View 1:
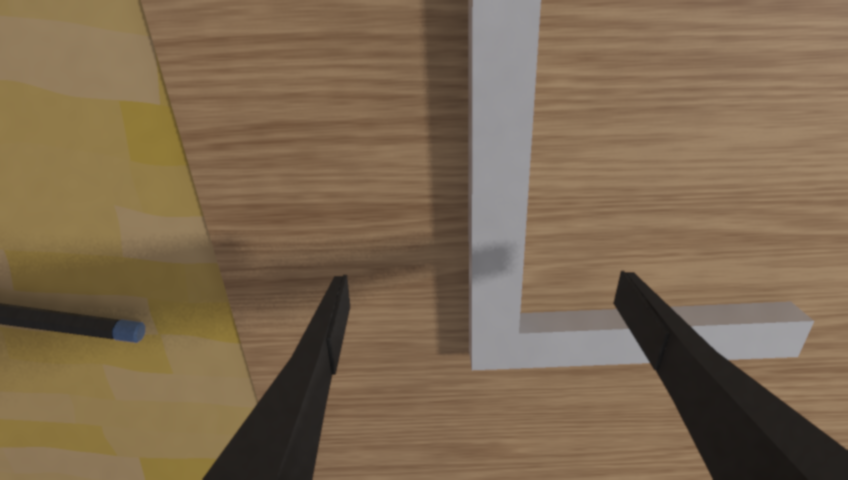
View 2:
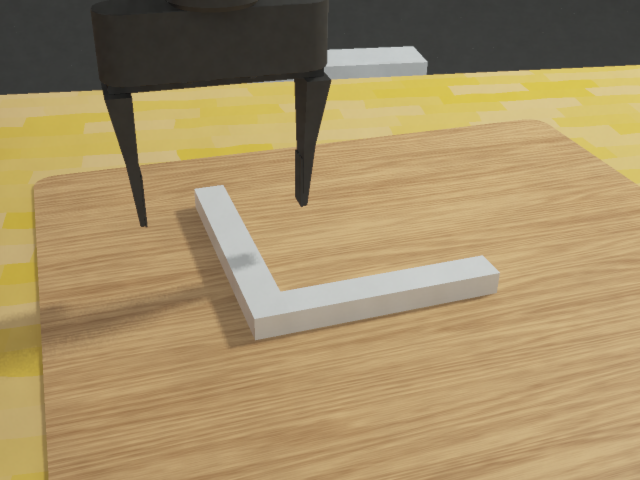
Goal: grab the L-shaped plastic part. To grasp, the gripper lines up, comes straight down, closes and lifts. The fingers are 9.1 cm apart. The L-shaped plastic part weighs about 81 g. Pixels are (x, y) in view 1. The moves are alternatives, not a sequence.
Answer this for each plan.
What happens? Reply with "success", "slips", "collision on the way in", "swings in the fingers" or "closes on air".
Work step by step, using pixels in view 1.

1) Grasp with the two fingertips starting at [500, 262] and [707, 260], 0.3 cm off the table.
Way in: a finger hits the L-shaped plastic part at [502, 289].
Answer: collision on the way in

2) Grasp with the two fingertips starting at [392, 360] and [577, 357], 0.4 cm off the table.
Way in: a finger hits the L-shaped plastic part at [585, 364].
Answer: collision on the way in

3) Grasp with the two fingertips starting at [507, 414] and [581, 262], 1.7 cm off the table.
Way in: clear.
Between the pads: nothing. They close 0.3 cm short of it.
Answer: closes on air
